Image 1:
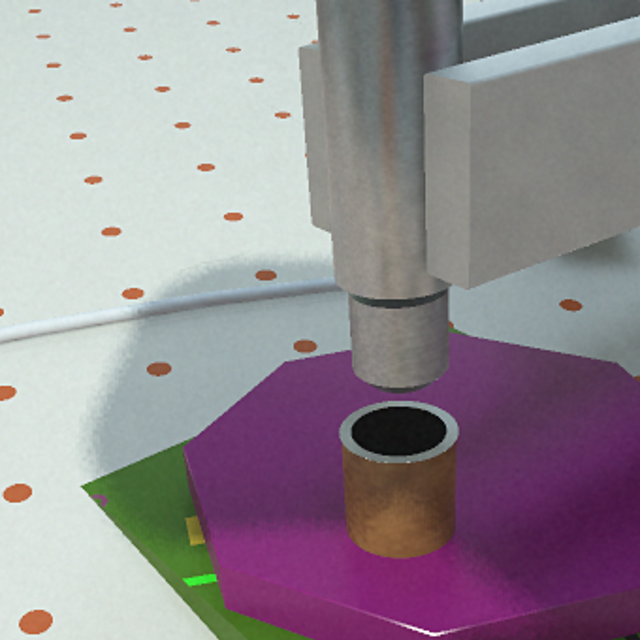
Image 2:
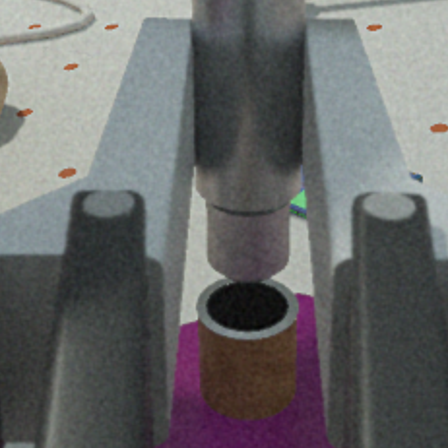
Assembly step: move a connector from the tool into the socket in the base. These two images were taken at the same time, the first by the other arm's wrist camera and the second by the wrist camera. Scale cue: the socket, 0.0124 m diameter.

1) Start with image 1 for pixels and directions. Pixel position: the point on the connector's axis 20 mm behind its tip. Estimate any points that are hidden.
[396, 224]

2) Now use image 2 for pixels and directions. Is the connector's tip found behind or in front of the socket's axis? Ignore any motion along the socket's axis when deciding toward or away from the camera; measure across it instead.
in front

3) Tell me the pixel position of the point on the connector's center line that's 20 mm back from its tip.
[248, 145]

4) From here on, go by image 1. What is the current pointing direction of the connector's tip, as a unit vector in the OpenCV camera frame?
[0.08, 0.84, 0.54]

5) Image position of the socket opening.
[398, 430]

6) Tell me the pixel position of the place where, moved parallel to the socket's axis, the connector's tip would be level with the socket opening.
[402, 428]

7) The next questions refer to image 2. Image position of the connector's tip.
[248, 266]

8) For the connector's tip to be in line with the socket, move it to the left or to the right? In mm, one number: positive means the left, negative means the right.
0

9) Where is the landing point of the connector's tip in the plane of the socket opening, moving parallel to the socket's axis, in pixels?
[248, 308]

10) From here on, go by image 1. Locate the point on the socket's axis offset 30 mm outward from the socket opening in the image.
[393, 206]

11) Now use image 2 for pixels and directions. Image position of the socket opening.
[247, 305]

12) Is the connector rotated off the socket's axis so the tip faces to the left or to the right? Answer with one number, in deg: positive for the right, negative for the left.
0

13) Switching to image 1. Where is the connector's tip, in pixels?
[401, 376]

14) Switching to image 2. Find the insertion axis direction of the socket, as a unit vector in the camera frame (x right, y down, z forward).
[0.02, 0.92, 0.38]
